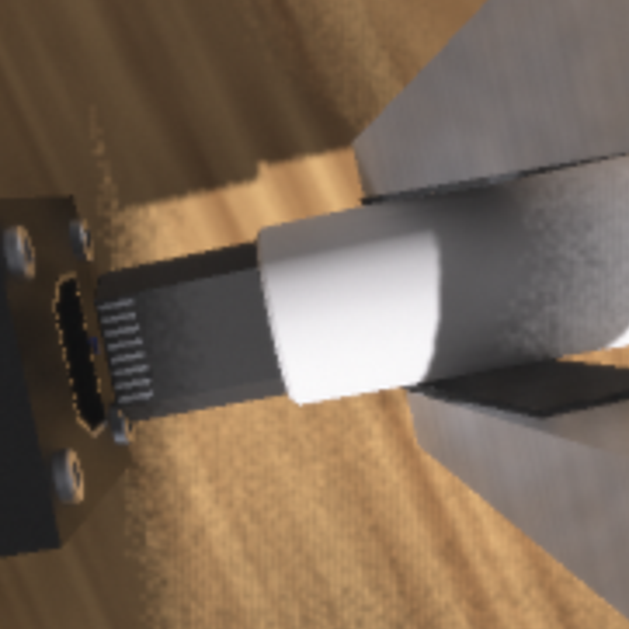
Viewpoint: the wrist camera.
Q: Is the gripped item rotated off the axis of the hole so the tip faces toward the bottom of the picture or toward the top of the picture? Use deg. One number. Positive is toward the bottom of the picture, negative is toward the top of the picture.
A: 0
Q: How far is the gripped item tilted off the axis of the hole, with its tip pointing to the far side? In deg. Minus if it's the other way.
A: 0
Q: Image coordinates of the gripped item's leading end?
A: [115, 347]
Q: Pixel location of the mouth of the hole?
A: [78, 355]
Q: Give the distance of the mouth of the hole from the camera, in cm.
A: 17.2 cm
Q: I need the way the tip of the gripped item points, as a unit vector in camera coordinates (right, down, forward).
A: [-0.94, 0.21, 0.28]
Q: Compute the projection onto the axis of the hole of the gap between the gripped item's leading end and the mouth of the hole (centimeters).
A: 0.4 cm
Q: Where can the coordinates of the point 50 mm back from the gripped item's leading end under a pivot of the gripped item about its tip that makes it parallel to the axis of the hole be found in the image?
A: [612, 250]
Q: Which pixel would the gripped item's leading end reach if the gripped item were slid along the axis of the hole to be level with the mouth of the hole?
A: [78, 355]
